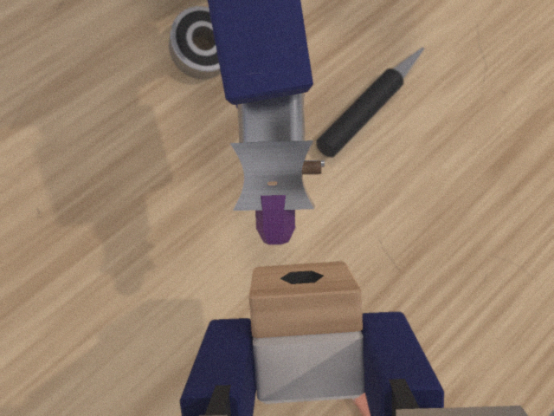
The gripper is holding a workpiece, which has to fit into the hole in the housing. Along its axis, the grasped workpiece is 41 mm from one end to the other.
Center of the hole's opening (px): [302, 277]
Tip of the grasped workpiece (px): [276, 242]
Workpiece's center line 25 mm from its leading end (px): [272, 124]
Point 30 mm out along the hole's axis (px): [293, 139]
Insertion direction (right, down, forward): [0.07, 0.99, 0.16]
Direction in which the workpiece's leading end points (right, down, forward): [0.03, 0.99, 0.12]
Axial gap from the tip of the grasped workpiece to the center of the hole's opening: 8 mm
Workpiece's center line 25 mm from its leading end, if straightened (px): [267, 124]
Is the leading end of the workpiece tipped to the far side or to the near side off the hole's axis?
Near side
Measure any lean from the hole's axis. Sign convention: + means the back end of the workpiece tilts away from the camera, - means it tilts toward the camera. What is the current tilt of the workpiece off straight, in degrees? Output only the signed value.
+2
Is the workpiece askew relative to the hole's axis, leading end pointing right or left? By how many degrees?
Left, 2 degrees
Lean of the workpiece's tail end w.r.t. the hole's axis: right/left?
Right
